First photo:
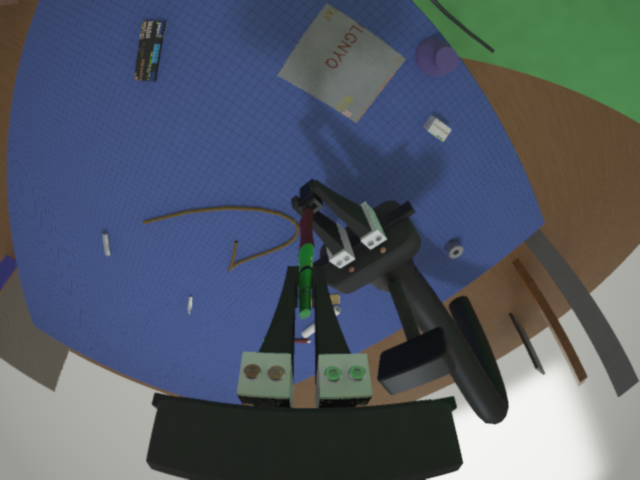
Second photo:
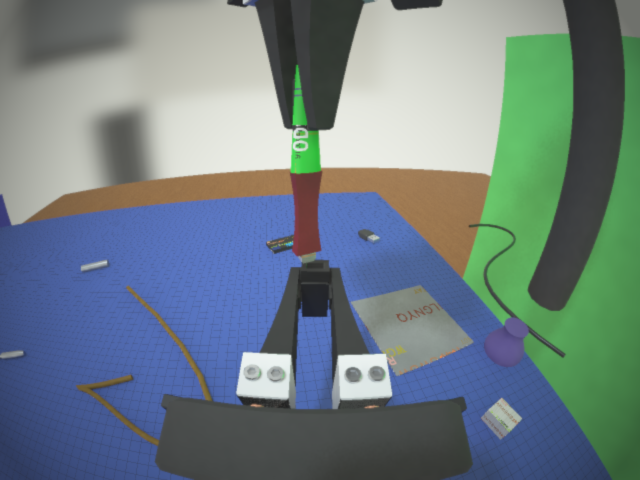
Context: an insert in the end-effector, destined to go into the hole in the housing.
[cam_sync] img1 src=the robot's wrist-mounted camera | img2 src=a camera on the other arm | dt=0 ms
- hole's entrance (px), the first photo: [311, 207]
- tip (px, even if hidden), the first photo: [306, 212]
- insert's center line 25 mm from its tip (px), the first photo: [306, 232]
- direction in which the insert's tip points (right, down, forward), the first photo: [-0.03, -0.62, 0.79]
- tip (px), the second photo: [307, 260]
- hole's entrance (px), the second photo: [315, 265]
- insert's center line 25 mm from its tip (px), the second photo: [306, 212]
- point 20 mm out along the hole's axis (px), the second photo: [315, 228]
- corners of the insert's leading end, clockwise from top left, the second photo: [300, 260], [310, 257], [313, 260], [303, 263]
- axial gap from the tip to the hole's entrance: 2 mm
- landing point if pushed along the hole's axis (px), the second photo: [307, 264]
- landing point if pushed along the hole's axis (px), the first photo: [306, 210]
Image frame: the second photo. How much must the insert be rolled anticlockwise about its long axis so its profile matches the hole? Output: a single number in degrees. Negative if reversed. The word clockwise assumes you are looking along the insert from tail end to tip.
-27.0
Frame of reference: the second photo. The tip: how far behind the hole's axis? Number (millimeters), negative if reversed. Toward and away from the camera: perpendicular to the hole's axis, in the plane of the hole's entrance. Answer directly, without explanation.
0
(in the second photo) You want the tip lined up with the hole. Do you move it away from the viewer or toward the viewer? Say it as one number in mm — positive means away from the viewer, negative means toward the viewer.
0
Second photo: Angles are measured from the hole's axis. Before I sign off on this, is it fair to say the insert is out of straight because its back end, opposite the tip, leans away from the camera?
Yes
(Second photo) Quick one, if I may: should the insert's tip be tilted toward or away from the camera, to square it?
Away
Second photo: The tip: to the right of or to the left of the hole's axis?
left
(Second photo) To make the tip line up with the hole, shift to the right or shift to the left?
right
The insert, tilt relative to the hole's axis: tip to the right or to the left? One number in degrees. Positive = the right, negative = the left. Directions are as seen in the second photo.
0.7
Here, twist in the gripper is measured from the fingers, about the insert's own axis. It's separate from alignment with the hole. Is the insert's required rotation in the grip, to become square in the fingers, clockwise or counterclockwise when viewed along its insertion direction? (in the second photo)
Counterclockwise
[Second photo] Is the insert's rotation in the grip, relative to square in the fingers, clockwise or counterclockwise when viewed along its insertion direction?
Clockwise
